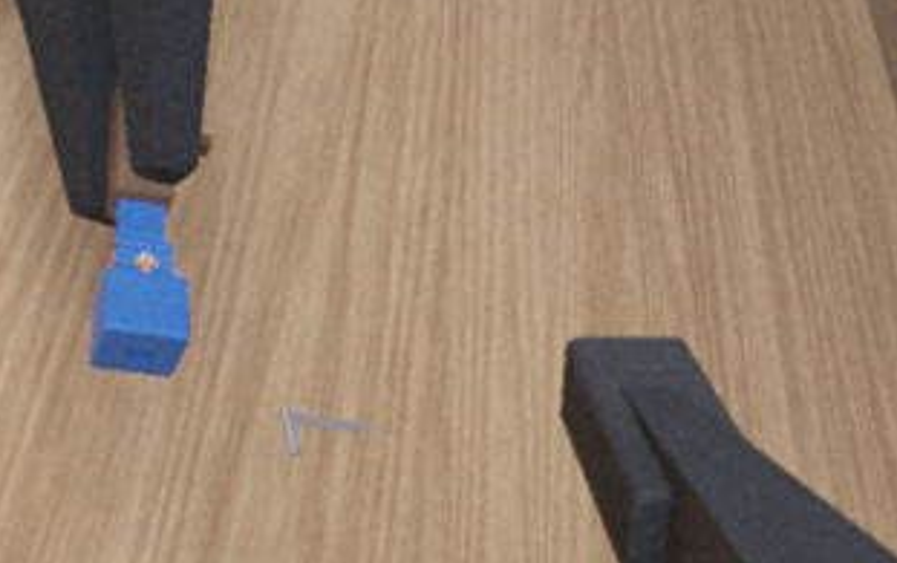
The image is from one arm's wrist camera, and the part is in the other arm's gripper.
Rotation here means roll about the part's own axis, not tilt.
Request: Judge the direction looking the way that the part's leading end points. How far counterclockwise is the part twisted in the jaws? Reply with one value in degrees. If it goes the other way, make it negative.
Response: -23
